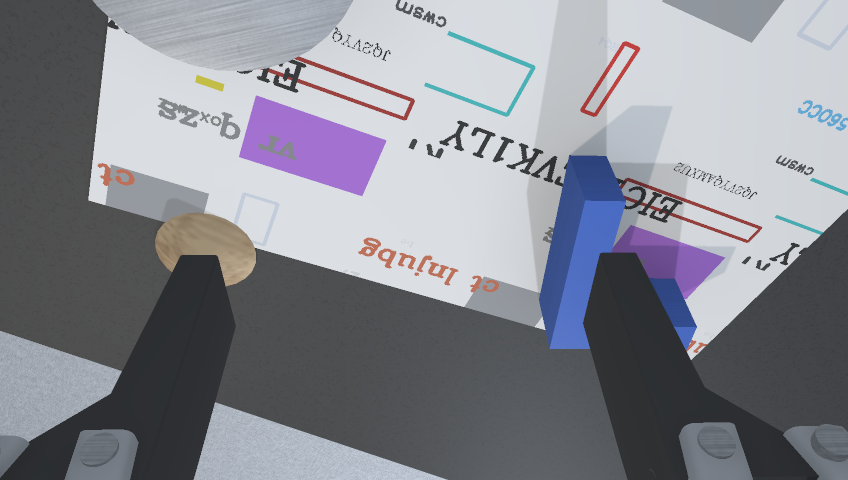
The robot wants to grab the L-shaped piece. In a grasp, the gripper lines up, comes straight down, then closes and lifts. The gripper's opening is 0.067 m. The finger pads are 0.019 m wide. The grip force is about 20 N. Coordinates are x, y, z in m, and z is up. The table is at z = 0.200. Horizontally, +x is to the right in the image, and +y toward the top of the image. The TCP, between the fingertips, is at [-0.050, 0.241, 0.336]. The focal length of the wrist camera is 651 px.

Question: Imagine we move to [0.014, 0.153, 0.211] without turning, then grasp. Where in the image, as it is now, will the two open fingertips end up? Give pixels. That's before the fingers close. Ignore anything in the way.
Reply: [486, 230] and [644, 229]

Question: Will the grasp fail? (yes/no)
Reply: no

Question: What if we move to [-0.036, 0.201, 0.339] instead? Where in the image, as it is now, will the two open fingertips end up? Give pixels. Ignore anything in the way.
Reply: [326, 433] and [629, 429]

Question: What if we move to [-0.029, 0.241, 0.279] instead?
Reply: [359, 132] and [625, 131]

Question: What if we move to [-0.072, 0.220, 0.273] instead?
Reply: [213, 187] and [453, 186]

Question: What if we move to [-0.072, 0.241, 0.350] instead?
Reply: [77, 353] and [479, 349]

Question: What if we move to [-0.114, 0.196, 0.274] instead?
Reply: [87, 258] and [311, 256]

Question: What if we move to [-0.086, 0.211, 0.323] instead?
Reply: [109, 347] and [404, 344]
